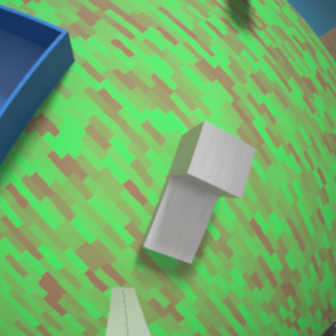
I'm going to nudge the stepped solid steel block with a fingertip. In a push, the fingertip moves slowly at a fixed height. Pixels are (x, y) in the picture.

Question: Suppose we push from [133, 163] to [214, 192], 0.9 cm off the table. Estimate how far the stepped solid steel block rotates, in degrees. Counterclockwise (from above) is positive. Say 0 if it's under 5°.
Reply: 42
